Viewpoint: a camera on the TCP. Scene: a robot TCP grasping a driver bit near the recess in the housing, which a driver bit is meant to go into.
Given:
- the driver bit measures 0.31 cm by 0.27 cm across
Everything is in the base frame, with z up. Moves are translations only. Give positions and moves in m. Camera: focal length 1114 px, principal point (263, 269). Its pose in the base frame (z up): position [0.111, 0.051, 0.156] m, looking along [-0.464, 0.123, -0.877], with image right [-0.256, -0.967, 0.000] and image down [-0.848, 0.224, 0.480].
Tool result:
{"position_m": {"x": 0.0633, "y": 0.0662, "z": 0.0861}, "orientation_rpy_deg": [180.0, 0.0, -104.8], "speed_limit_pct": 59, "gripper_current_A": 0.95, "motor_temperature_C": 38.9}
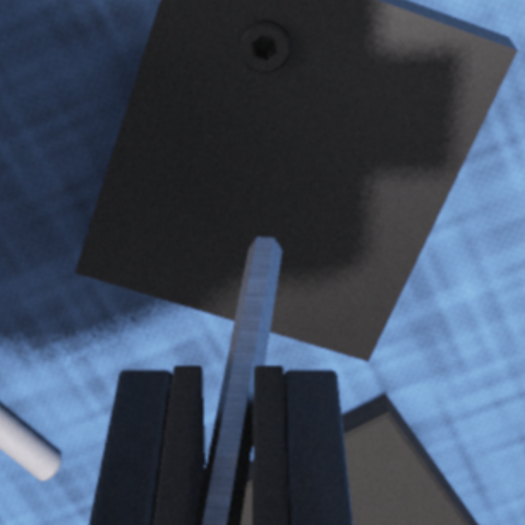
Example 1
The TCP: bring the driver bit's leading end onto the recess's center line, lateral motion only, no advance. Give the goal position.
{"x": 0.0639, "y": 0.0660, "z": 0.0861}
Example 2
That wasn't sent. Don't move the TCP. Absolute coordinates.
{"x": 0.0633, "y": 0.0662, "z": 0.0861}
